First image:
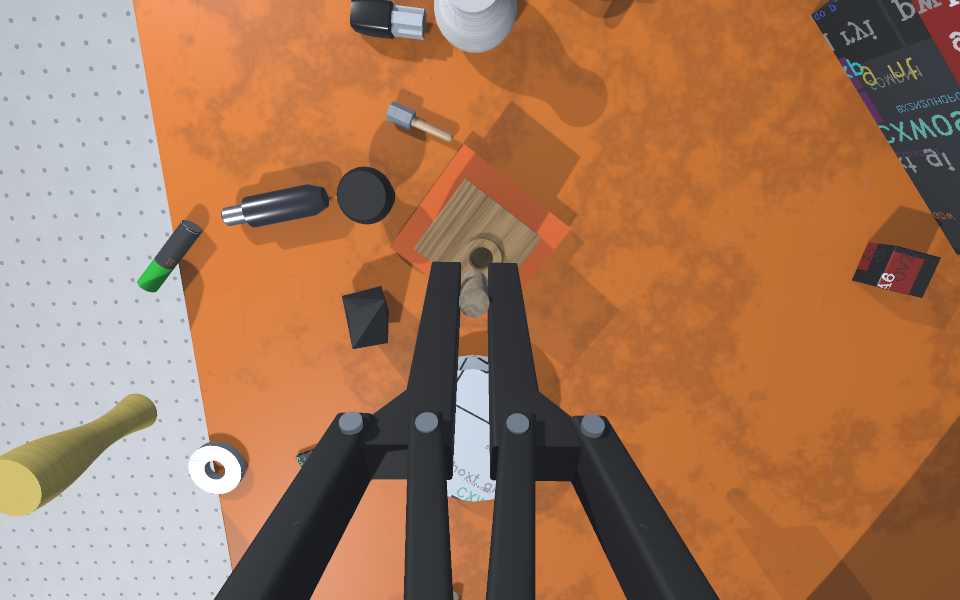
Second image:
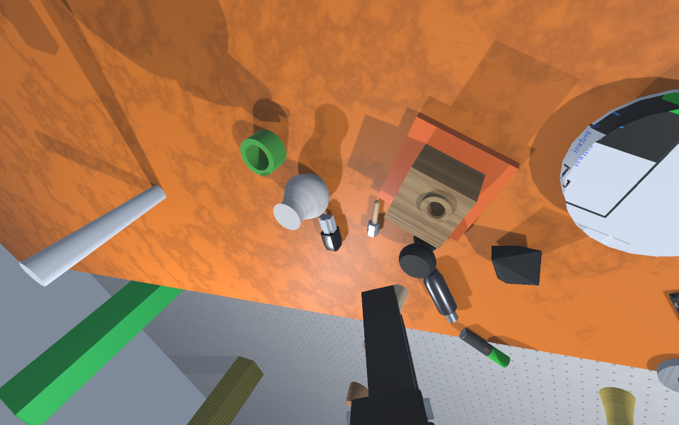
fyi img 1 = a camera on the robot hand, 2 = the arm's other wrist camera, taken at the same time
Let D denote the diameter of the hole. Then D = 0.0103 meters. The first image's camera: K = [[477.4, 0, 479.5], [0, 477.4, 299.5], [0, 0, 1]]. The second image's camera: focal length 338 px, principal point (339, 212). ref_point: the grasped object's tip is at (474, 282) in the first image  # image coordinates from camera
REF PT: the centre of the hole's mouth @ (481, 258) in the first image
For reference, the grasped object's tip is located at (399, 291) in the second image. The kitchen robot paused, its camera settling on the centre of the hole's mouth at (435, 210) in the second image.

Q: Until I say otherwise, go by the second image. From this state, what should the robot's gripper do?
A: Swing the grasped object's rear end 2° away from the camera, pivoting on its tip. Move the grasped object 0.8 mm towards the camera. Then guide it straight in.
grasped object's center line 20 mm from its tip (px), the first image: (474, 294)
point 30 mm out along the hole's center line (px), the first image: (479, 268)
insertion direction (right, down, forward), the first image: [0.03, -0.21, 0.98]
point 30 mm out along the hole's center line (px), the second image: (420, 243)
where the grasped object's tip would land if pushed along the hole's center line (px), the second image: (435, 211)
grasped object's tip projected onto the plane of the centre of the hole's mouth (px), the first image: (480, 258)
